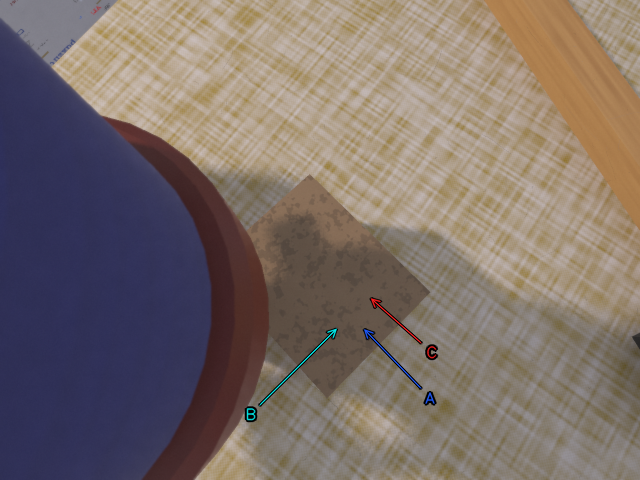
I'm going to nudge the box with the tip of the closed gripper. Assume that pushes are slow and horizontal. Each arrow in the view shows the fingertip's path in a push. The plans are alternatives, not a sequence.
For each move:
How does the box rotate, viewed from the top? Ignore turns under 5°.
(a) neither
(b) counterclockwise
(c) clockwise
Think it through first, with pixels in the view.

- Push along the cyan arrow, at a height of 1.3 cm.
Center of mass: [318, 287]
Path: [259, 404] to [336, 329]
Looking along the push, its line passes 1.8 cm right of the center of mass.
Pushing on the right turns it counterclockwise.
Answer: b

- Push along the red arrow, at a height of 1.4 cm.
Center of mass: [318, 287]
Path: [420, 342] to [371, 299]
Looking along the push, its line passes 1.4 cm right of the center of mass.
Pushing on the right turns it counterclockwise.
Answer: b
